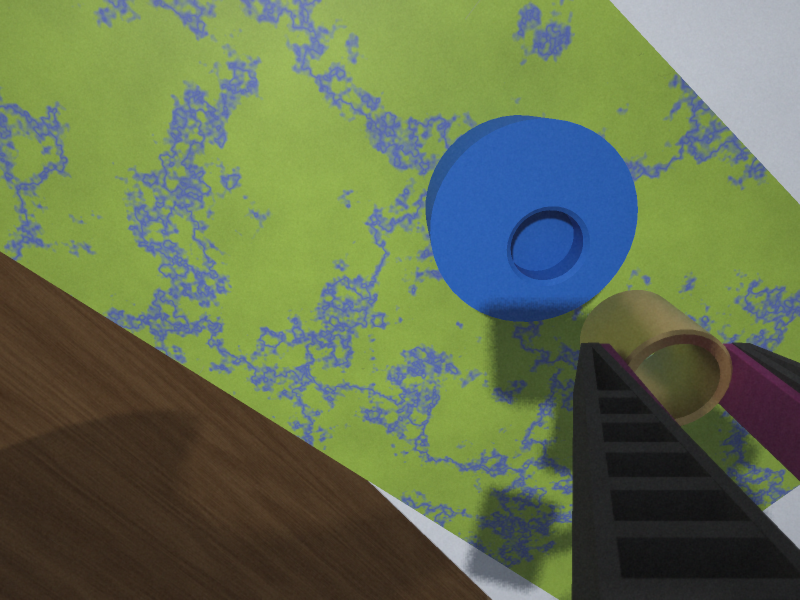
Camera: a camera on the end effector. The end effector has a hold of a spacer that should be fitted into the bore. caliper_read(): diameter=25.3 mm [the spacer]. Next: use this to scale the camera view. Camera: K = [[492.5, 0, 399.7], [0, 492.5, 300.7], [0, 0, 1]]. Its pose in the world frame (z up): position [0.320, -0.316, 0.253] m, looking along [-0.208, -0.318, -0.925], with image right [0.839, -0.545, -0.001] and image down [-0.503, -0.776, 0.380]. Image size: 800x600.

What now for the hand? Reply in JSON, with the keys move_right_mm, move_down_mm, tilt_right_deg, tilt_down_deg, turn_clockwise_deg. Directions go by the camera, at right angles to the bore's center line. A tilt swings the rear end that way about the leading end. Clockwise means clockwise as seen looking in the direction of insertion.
{"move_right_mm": 0.3, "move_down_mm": -1.2, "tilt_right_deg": 0, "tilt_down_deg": 0, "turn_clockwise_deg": 0}

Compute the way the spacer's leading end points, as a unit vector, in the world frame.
[0.00, 0.00, -1.00]

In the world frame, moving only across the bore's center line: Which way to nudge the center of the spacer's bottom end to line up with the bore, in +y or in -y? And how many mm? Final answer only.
+y, 1 mm

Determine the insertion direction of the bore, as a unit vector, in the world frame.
[0.00, 0.00, -1.00]
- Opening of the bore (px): x=548, y=247
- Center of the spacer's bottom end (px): x=628, y=334
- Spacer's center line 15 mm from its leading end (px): x=655, y=362
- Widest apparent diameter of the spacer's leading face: 101 px
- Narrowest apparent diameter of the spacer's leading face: 81 px
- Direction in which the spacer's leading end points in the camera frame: [0.00, -0.38, 0.92]
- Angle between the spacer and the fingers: 0 degrees
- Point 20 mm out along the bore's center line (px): x=563, y=262
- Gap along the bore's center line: 78 mm
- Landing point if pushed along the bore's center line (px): x=547, y=250
